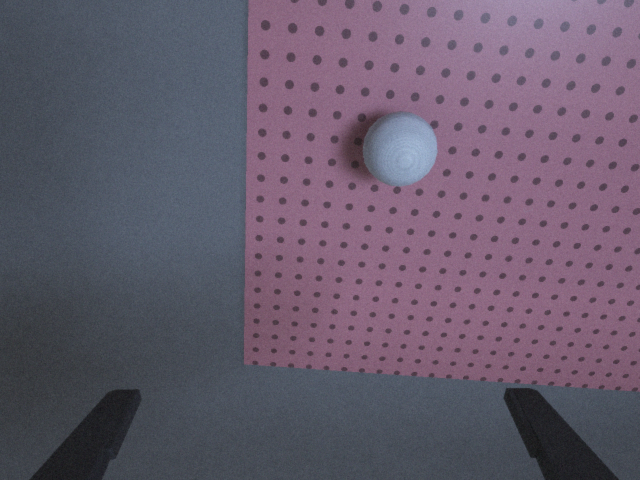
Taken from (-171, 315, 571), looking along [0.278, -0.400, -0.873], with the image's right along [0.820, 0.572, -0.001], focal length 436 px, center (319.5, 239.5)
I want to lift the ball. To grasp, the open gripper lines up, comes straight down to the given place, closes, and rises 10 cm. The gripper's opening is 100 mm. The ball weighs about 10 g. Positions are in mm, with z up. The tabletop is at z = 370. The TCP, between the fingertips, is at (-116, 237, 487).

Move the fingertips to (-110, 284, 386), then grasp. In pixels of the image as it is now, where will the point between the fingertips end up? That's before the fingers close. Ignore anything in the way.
(394, 154)

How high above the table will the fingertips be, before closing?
16 mm

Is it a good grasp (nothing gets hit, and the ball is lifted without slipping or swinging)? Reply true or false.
true
